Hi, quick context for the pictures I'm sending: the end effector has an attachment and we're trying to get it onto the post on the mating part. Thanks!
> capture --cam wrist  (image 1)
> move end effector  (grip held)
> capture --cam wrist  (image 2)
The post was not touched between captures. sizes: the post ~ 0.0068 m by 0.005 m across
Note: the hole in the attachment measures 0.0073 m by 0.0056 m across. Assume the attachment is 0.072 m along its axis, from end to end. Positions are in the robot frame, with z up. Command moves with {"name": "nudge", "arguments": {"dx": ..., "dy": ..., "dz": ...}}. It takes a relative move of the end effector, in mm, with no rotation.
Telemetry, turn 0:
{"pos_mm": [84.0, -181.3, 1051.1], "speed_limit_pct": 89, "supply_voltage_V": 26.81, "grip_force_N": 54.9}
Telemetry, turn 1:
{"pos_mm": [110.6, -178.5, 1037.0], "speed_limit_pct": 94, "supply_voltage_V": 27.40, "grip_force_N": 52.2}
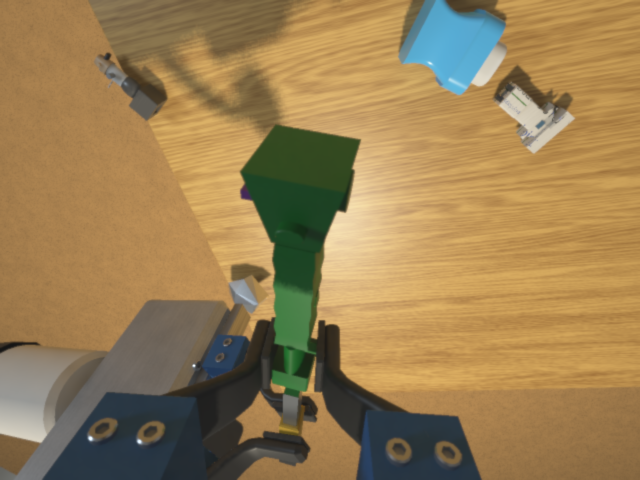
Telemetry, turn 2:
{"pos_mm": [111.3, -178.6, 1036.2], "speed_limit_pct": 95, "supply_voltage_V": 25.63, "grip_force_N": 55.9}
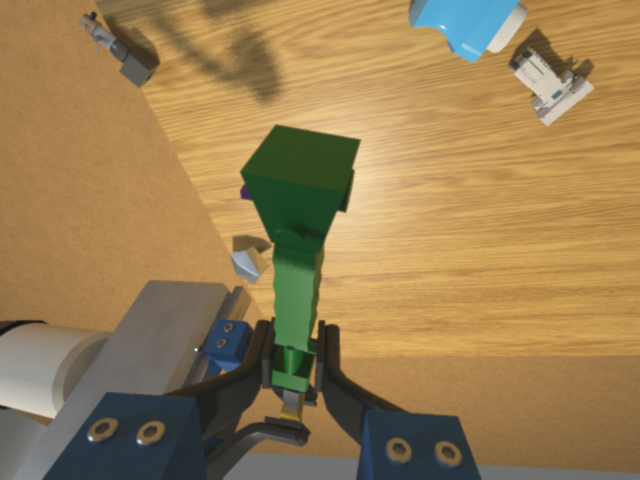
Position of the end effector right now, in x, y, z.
[111.3, -178.6, 1036.2]
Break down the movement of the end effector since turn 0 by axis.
[27.3, 2.7, -14.9]
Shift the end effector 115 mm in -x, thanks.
{"name": "nudge", "arguments": {"dx": -115.0, "dy": 0.0, "dz": 0.0}}
